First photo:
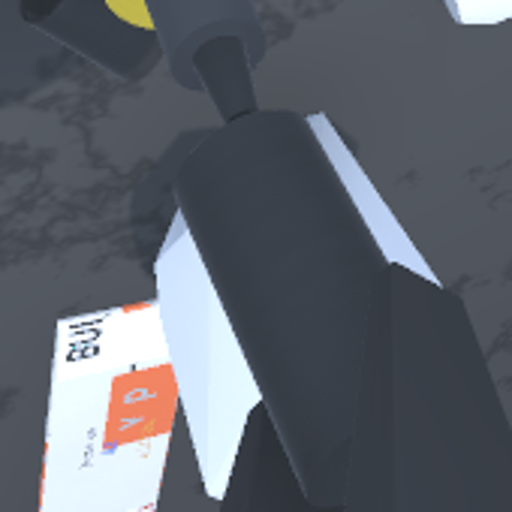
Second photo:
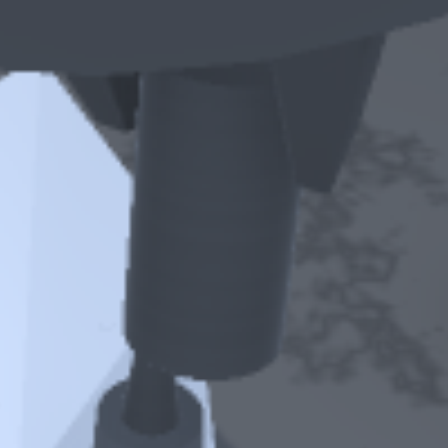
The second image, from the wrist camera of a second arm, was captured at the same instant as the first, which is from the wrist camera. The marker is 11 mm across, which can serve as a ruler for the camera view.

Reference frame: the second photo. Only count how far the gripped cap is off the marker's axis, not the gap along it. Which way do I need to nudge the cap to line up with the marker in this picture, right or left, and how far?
Left, 4.1 mm

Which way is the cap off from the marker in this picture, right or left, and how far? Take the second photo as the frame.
Right, 4.1 mm

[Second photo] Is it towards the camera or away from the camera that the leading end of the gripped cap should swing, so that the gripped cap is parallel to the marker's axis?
Away

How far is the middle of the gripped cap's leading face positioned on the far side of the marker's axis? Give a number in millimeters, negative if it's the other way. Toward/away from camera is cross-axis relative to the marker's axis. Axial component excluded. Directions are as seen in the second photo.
0.8

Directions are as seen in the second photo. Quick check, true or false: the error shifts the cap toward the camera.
False
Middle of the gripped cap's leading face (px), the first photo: [243, 160]
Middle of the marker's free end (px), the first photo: [243, 122]
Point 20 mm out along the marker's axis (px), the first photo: [313, 312]
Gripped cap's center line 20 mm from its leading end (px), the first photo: [338, 349]
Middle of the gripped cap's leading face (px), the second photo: [202, 334]
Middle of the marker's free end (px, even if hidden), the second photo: [154, 345]
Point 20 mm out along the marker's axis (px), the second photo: [166, 166]
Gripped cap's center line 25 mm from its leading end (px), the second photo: [226, 84]
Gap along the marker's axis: 1.0 mm
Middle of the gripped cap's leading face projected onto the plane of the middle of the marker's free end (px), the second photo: [201, 342]
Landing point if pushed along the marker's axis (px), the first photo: [240, 152]

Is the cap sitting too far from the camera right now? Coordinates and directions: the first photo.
Yes
